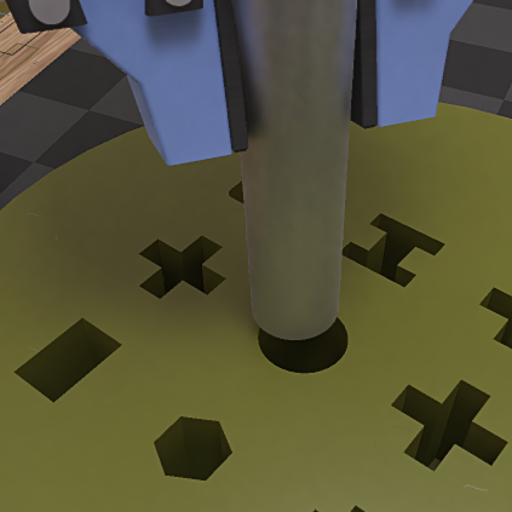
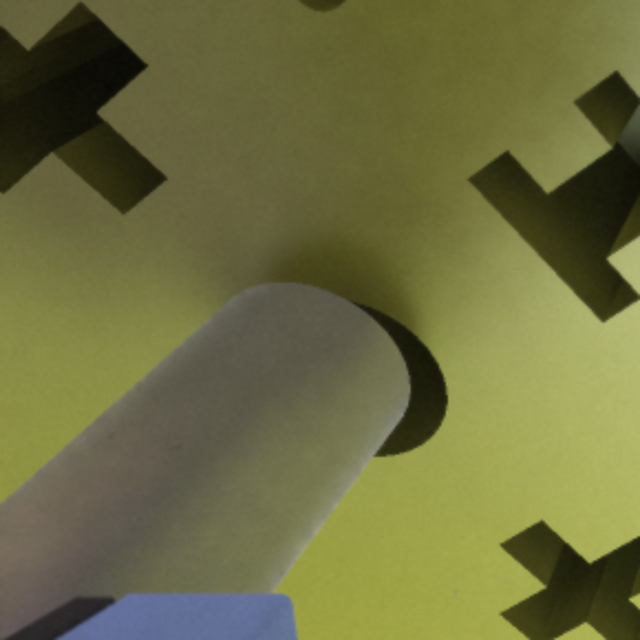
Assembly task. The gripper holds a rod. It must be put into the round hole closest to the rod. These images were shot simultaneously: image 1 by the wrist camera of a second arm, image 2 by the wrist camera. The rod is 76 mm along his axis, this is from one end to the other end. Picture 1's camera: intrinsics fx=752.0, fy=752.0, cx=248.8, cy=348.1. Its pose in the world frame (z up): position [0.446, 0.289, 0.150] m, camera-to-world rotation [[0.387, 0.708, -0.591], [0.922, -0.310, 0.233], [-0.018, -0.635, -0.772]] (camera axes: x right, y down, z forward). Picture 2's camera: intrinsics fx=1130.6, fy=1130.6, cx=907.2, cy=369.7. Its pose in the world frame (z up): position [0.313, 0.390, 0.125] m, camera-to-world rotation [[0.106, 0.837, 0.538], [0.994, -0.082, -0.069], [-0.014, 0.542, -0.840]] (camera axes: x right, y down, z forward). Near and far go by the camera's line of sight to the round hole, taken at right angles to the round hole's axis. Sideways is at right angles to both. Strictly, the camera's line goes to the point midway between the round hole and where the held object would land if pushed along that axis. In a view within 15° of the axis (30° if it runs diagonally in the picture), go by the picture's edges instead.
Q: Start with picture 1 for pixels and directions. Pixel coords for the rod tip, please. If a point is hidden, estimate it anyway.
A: (295, 309)
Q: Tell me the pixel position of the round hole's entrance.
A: (302, 337)
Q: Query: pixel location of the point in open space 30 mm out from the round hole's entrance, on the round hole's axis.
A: (309, 216)
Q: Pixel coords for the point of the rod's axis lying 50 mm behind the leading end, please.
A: (293, 68)
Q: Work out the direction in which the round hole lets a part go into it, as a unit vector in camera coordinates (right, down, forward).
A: [0.02, 0.64, 0.77]
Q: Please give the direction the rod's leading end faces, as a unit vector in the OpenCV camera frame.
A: [0.05, 0.63, 0.78]
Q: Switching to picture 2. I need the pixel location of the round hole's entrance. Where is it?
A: (351, 381)
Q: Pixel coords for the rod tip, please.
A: (317, 362)
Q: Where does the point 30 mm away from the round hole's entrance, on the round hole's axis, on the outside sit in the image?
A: (163, 622)
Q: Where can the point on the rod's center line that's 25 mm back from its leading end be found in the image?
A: (136, 561)
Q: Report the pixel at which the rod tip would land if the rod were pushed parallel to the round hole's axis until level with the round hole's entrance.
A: (335, 340)
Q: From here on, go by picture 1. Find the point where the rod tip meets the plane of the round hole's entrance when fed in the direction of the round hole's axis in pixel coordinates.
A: (294, 321)
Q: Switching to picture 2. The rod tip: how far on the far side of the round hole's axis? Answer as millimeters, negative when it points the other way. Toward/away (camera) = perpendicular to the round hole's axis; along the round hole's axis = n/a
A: -3
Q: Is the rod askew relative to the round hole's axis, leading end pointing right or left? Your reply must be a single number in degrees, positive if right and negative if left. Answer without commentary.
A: 1
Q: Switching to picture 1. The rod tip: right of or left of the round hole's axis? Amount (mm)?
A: Left, 2 mm
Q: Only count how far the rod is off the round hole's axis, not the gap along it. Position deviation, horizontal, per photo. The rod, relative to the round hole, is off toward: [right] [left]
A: Left
